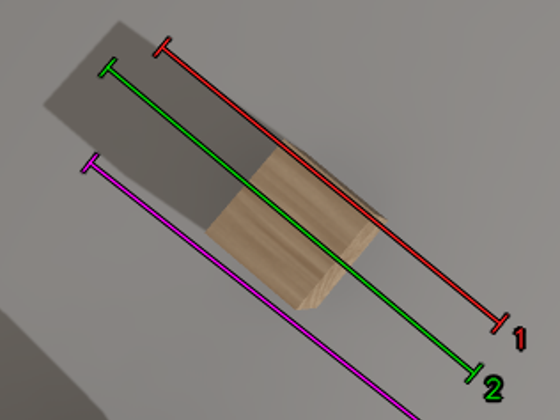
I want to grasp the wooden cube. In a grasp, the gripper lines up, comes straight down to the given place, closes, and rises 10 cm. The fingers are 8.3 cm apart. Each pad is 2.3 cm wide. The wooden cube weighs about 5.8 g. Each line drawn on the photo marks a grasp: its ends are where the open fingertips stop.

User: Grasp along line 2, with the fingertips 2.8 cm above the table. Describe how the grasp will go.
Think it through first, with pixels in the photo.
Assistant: Open fingertips: (107, 67) and (474, 373)
Way in: clear.
Between the pads: nothing. They close 0.7 cm short of it.
Answer: The fingers miss it, and close on air.
